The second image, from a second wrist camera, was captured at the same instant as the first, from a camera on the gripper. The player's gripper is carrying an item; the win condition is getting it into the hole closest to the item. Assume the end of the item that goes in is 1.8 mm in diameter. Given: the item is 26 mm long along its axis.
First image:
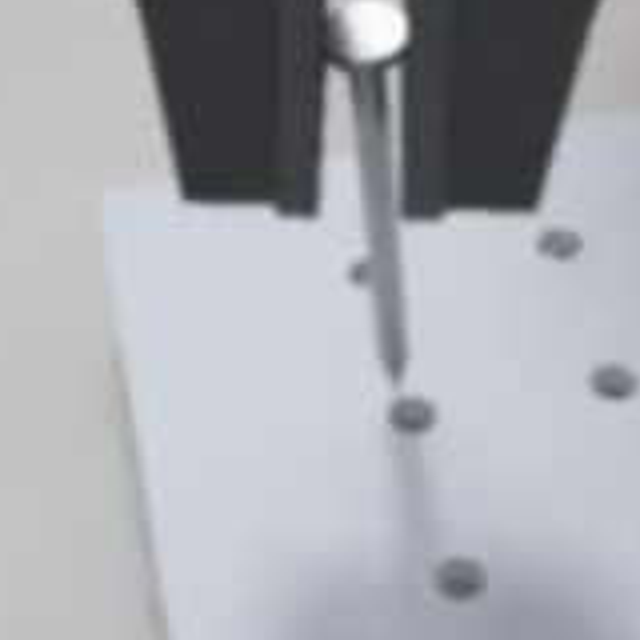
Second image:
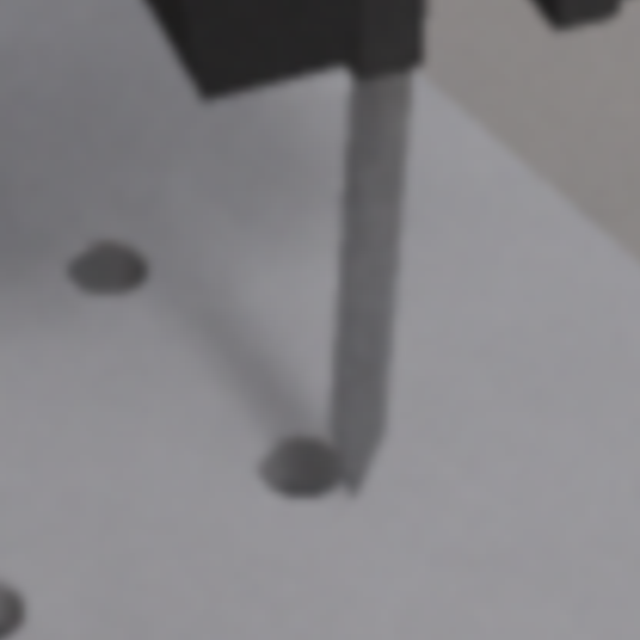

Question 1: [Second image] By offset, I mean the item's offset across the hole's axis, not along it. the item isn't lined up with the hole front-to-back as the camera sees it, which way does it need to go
back, away from the camera

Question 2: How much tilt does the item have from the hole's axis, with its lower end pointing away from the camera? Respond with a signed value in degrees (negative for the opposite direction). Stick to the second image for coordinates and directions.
-5

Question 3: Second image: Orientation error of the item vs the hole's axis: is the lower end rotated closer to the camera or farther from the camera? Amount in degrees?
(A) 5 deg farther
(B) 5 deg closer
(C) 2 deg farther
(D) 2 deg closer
B

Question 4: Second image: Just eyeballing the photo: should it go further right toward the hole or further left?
It should go further left.
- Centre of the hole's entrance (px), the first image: (412, 414)
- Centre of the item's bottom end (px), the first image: (396, 386)
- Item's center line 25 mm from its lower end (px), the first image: (365, 51)
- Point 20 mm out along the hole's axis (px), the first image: (412, 139)
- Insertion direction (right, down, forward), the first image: [0.02, 0.69, 0.73]
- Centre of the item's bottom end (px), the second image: (353, 495)
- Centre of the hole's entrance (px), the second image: (302, 466)
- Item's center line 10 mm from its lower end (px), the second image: (371, 230)
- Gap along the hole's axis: 0.2 mm
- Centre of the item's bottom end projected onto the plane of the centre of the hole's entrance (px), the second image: (353, 499)
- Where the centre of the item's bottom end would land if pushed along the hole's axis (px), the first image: (396, 388)

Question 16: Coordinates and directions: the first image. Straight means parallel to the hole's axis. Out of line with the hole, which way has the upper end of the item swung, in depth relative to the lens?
Toward the lens

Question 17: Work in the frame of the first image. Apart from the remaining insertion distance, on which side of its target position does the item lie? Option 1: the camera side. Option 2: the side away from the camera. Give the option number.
2

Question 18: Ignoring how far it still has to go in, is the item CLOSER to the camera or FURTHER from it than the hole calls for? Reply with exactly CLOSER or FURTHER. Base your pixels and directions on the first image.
FURTHER

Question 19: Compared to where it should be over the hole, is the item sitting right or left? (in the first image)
left

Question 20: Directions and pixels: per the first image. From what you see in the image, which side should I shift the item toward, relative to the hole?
The right
